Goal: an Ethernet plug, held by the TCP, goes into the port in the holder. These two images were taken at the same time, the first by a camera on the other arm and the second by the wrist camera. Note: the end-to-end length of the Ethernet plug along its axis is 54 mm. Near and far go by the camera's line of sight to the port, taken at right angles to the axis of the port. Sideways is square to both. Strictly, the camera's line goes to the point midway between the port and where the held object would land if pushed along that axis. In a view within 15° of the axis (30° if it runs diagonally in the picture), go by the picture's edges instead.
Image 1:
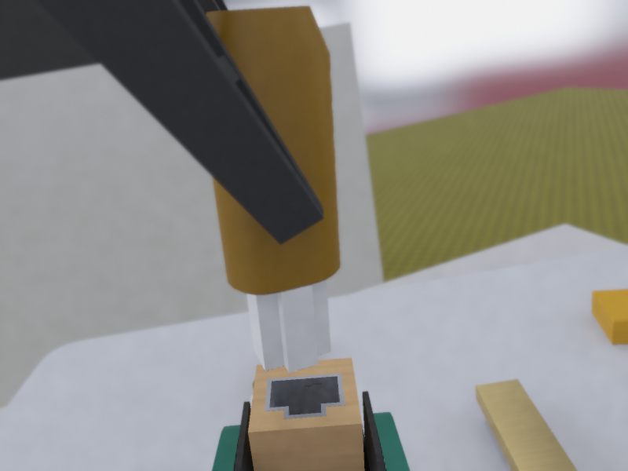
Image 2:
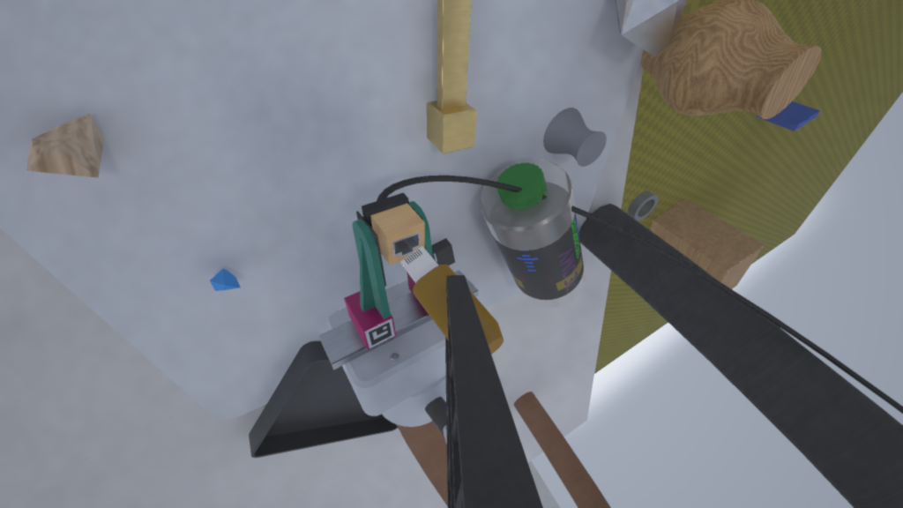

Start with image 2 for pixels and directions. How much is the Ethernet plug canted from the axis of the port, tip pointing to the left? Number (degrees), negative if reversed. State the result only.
+0.3

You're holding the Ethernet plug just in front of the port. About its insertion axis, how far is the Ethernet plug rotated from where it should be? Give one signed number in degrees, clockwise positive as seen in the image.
-20.6°
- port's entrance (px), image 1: [304, 391]
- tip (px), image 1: [292, 351]
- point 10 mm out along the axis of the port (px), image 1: [299, 343]
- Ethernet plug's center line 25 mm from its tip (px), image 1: [278, 213]
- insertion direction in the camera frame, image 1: [0.07, 0.92, 0.38]
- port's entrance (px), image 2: [406, 244]
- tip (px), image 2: [413, 257]
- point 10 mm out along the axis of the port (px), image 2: [417, 257]
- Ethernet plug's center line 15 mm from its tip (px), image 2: [431, 279]
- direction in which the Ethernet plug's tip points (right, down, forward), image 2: [-0.55, -0.61, 0.57]
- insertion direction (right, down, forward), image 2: [-0.54, -0.61, 0.58]
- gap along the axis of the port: 8.7 mm
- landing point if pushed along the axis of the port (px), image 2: [404, 245]
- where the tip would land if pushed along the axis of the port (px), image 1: [296, 393]
